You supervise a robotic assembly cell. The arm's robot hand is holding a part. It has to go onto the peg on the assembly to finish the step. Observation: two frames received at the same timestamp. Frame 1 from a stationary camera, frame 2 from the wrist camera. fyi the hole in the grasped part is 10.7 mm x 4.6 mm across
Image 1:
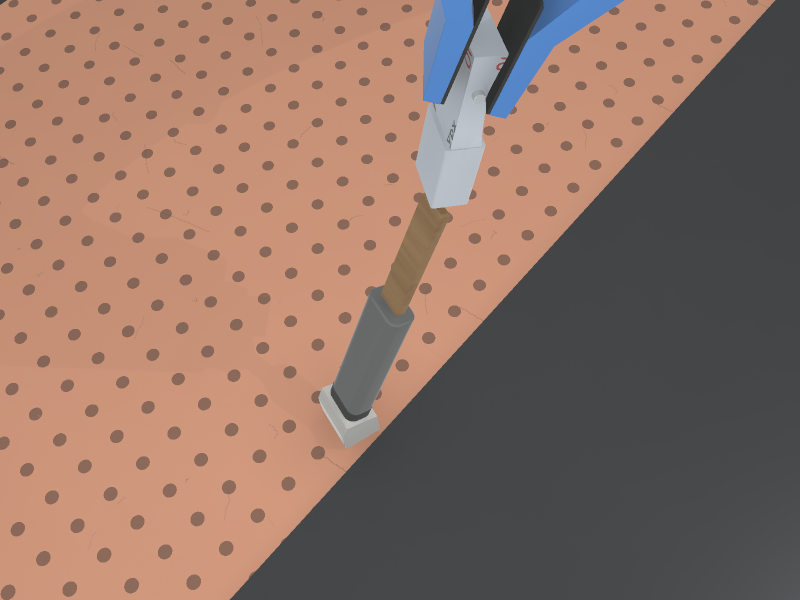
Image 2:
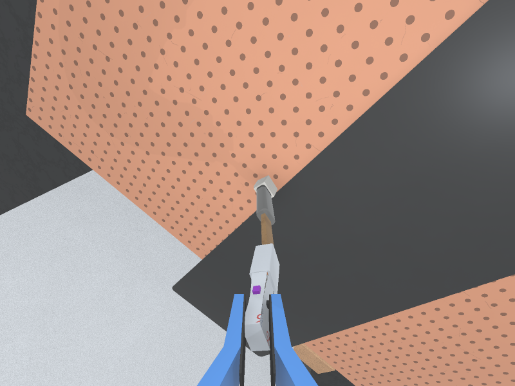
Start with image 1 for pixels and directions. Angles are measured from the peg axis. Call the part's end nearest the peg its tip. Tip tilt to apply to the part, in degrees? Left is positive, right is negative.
+6°
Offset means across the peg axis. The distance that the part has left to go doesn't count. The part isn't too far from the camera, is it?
Yes, it is.
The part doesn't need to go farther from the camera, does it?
No, it doesn't.
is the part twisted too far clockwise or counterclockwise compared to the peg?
clockwise
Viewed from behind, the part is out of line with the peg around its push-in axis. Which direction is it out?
Clockwise
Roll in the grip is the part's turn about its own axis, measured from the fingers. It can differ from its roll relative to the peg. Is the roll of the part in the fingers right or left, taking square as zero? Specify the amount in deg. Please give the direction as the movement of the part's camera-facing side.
Right, 16°
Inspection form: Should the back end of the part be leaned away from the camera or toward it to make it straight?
The back end should be leaned 7° away from the camera.
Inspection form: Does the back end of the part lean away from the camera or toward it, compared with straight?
The back end leans 7° toward the camera.
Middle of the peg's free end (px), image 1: (436, 203)
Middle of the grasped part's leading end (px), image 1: (441, 183)
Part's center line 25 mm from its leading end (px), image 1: (457, 122)
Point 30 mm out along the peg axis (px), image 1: (470, 127)
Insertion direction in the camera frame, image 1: [-0.26, 0.59, 0.76]
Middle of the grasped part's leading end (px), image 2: (267, 255)
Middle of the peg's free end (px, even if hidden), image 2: (268, 251)
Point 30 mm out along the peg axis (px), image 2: (271, 282)
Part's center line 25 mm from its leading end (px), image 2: (263, 285)
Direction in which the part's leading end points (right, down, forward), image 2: [0.13, -0.41, 0.90]
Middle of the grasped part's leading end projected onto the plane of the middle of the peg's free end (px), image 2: (267, 249)
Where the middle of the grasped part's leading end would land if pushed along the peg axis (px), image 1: (434, 199)
